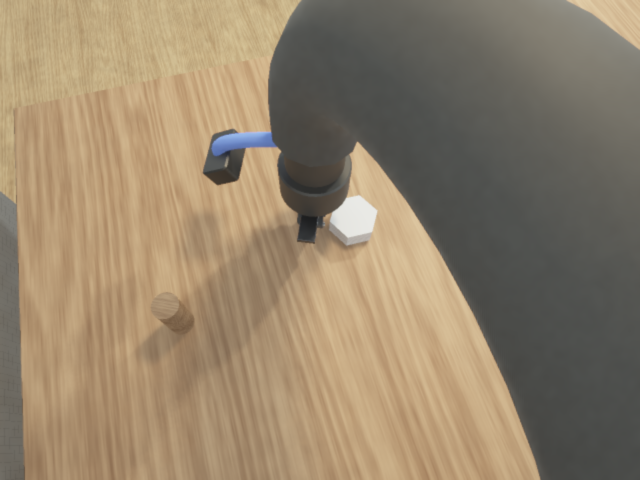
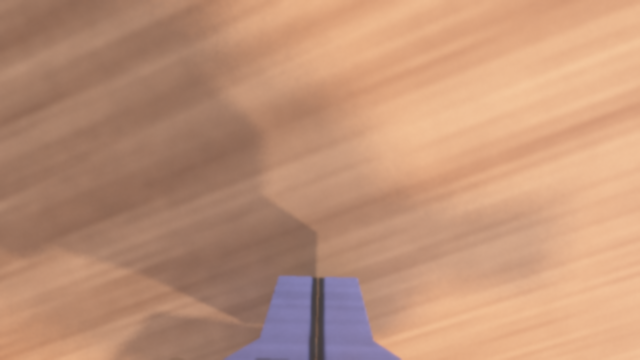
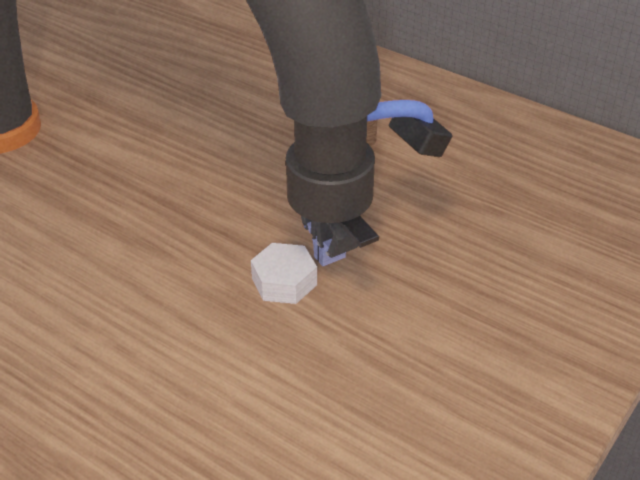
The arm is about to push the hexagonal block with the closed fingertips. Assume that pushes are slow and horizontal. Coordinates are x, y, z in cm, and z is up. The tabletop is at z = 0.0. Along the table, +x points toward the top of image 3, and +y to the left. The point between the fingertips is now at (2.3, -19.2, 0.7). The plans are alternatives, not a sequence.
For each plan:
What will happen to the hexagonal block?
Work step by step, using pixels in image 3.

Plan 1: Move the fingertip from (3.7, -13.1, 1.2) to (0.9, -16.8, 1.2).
Center of mass: (284, 272)
Path: (262, 242) to (302, 264)
Looking along the push, its line passes 1.8 cm left of the center of mass.
Pushing on the left turns it clockwise.
Answer: It slides, and turns clockwise by about 45° (seen from above).

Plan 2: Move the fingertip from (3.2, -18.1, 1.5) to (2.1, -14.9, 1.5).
Center of mass: (284, 272)
Path: (317, 244) to (281, 252)
Looking along the push, its line passes 2.3 cm right of the center of mass.
Pushing on the right turns it counterclockwise.
Answer: It slides, and turns counterclockwise by about 30° (seen from above).

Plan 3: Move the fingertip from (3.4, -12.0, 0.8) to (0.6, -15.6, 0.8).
Center of mass: (284, 272)
Path: (250, 247) to (289, 268)
Looking along the push, its line passes 0.9 cm left of the center of mass.
Pushing on the left turns it clockwise.
Answer: It slides, and turns clockwise by about 20° (seen from above).
